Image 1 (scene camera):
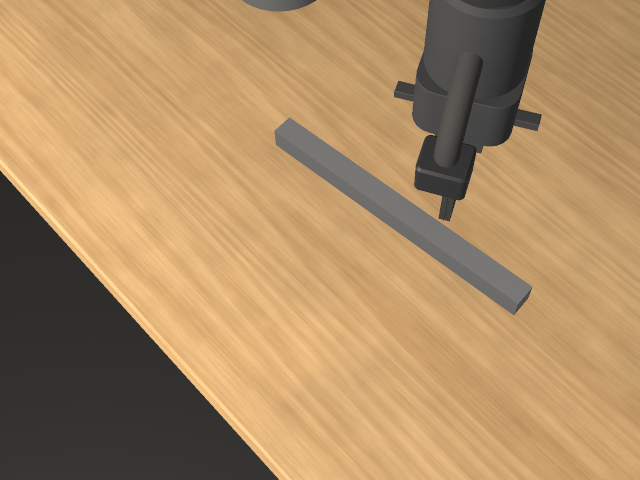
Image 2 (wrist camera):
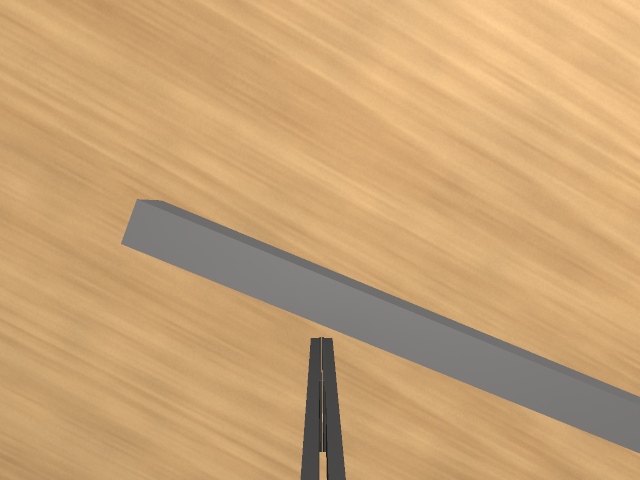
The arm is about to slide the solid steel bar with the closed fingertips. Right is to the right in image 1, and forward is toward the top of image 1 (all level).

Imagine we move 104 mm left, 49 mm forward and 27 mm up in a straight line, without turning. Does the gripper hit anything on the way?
Yes.
